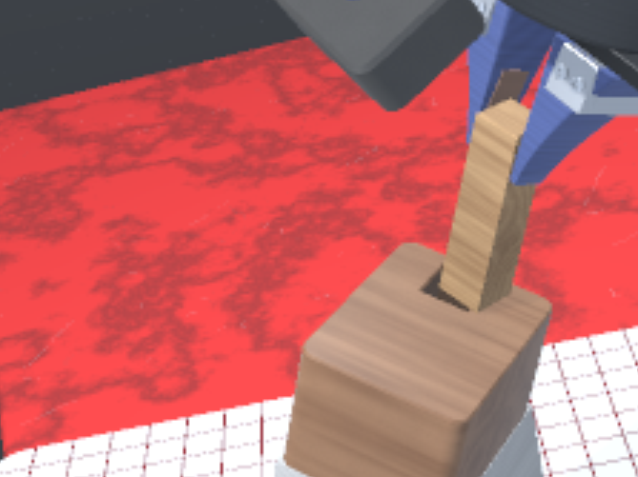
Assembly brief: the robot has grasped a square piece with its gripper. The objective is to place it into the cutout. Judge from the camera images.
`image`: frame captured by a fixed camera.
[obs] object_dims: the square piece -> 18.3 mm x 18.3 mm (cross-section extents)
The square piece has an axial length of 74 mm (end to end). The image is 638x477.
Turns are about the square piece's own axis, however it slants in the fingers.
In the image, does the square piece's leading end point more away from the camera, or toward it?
away
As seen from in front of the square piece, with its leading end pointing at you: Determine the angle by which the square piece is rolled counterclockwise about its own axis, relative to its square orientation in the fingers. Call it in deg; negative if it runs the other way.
-12
